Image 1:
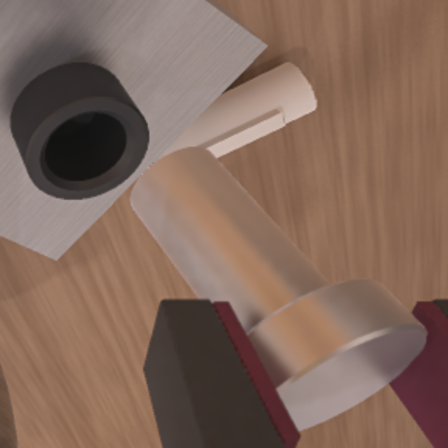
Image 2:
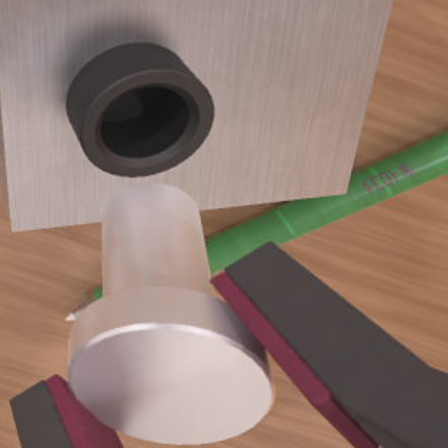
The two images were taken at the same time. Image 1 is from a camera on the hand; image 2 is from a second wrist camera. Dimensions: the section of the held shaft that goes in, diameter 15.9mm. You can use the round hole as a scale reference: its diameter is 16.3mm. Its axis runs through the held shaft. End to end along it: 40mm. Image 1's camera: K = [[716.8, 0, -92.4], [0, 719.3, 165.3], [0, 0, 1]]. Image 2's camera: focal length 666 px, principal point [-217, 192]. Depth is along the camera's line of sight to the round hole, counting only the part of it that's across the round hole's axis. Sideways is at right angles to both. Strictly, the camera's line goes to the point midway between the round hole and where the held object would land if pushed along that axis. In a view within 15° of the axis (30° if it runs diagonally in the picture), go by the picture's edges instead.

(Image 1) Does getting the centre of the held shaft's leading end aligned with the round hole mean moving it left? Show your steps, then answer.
Tip at [172, 182], round hole at [88, 152]
Gap along the axis ≈ 17.2 mm
Pushed straight in, it lands at [135, 126]
Its miss has a component of 53.9 px right
Scale that way ≈ 5.42 px/mm
Offset = 53.9 / 5.42 = 9.9 mm
=> Yes
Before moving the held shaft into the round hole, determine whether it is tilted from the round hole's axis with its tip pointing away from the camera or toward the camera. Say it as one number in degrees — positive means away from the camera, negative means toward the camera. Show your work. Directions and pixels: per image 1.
If it were straight, the held shaft would be seen about 46° from end-on
It's seen about 59° from end-on
Its rear end leans 59 - 46 = 13° away from the camera, so its tip points toward the camera
=> -13
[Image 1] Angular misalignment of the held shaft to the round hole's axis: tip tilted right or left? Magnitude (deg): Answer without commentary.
Left, 5°
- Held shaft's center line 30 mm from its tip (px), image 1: [290, 326]
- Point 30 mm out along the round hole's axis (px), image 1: [147, 261]
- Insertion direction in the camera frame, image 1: [-0.11, -0.59, 0.80]
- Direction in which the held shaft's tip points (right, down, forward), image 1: [-0.30, -0.66, 0.68]
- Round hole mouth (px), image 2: [146, 127]
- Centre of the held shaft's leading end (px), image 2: [149, 217]
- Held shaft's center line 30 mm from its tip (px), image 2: [160, 338]
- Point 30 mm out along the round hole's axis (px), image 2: [205, 217]
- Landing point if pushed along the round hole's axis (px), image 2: [122, 168]
